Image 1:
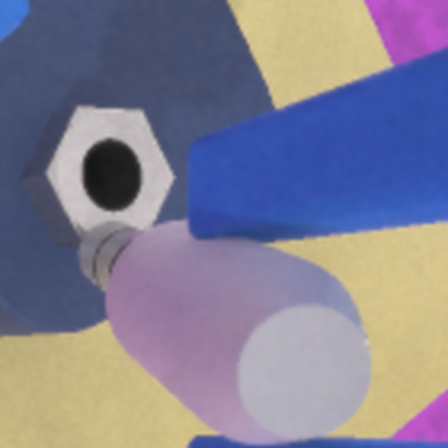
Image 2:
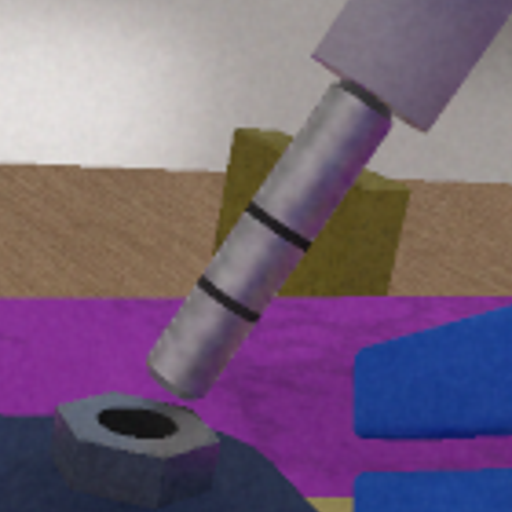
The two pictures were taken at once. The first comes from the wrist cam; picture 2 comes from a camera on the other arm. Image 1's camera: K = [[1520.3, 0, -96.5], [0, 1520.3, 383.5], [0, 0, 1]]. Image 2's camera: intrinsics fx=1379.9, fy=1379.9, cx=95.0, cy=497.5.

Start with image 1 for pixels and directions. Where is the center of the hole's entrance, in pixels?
(111, 175)
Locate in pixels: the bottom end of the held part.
(110, 253)
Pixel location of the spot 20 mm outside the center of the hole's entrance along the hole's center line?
(246, 145)
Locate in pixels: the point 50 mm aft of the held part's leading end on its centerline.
(256, 343)
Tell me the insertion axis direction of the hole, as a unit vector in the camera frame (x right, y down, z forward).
[-0.44, 0.00, 0.90]
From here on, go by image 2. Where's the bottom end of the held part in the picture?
(169, 386)
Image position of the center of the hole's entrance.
(137, 423)
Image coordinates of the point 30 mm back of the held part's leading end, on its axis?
(369, 94)
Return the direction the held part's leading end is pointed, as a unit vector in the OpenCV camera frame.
[-0.54, 0.79, 0.28]
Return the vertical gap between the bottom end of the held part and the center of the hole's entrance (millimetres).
1.1 mm
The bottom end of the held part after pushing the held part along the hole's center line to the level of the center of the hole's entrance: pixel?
(167, 398)
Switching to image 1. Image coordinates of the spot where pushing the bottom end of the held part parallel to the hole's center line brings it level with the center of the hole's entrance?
(103, 254)
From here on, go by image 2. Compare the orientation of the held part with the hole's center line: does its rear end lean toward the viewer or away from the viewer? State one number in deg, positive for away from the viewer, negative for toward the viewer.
7.8
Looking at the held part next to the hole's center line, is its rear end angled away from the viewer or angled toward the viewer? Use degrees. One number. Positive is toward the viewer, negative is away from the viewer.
-7.8
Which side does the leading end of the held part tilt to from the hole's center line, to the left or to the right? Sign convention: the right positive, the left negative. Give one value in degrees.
-24.7
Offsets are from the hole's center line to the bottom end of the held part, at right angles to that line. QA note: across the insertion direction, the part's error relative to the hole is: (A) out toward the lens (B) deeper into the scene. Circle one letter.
B
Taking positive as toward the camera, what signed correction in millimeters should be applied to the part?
+7.3 mm
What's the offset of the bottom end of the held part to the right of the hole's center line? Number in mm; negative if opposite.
2.3
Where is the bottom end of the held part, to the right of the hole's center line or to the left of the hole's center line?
Right
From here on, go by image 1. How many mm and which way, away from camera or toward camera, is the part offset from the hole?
2.4 mm toward the camera.
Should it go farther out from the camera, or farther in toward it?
Farther out from the camera, 2.4 mm.
